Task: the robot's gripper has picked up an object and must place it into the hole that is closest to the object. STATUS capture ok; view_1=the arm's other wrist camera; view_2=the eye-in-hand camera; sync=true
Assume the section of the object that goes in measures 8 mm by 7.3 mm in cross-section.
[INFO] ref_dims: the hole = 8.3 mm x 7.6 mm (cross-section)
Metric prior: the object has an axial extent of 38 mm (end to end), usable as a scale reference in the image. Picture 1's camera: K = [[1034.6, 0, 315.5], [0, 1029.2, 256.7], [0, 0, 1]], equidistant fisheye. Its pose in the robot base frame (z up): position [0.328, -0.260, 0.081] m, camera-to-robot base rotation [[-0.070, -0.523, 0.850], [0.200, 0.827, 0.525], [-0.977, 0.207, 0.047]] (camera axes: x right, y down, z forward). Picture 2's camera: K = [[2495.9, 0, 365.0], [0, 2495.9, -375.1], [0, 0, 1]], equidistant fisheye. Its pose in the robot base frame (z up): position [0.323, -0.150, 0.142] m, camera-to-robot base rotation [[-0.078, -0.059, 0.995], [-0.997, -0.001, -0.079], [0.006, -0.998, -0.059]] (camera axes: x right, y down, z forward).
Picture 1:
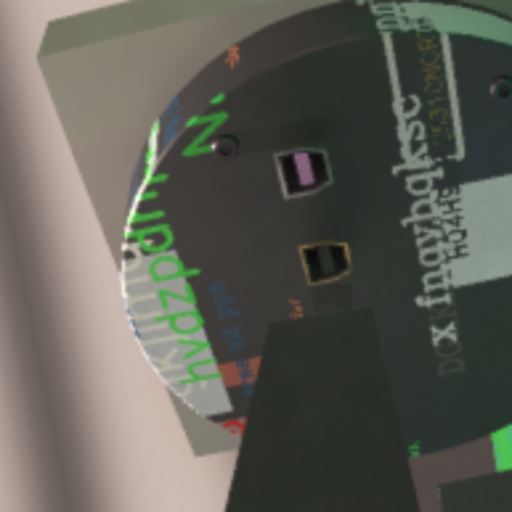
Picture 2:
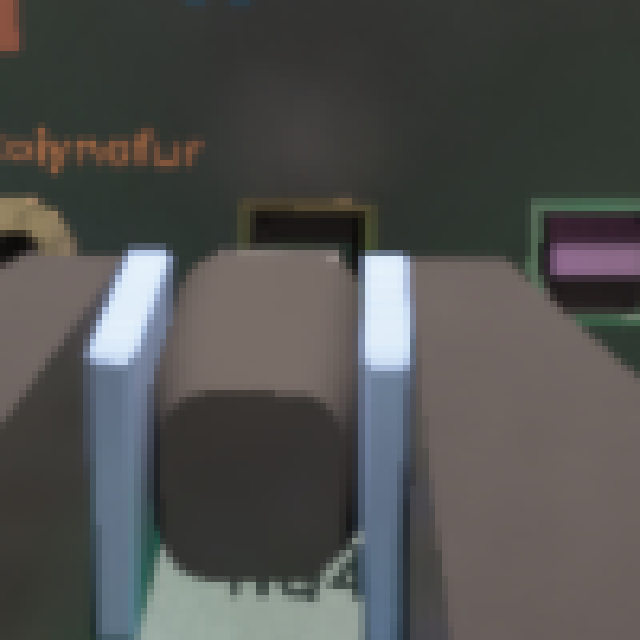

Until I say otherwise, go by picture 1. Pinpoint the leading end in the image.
x=333, y=300

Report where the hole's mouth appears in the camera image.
x=326, y=261

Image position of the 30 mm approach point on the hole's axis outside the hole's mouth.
x=344, y=373

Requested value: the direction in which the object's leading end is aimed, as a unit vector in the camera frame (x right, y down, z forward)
[-0.01, -0.60, 0.80]

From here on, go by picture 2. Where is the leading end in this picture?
x=278, y=305

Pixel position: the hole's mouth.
x=306, y=261

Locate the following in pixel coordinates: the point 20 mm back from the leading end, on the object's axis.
x=265, y=390

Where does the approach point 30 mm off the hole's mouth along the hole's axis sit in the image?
x=282, y=419

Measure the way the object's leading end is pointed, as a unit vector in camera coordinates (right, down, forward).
[0.00, 0.02, 1.00]

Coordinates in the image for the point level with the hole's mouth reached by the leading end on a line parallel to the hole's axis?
x=286, y=261

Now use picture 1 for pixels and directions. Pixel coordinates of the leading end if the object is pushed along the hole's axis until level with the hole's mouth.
x=328, y=267

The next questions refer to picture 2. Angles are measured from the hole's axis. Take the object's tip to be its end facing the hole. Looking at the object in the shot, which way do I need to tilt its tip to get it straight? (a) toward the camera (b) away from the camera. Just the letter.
a

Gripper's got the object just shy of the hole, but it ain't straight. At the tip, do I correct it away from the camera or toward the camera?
Toward

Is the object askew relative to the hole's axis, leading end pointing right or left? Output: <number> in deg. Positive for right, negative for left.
0

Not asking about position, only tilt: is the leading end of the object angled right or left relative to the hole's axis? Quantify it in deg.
0°

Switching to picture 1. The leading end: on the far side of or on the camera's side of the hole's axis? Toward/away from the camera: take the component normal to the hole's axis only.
far side
